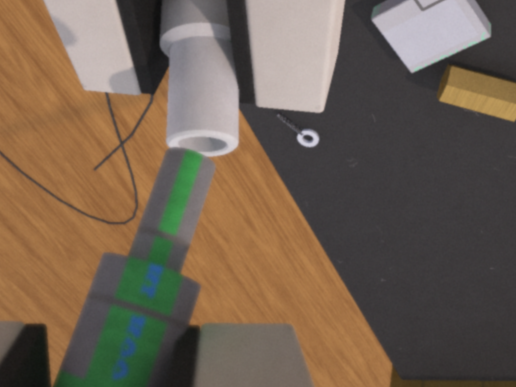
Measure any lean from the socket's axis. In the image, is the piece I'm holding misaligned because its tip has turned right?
Yes

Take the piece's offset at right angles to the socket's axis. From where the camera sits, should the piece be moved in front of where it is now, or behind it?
behind

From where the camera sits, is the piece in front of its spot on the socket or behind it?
in front

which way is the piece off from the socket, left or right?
left
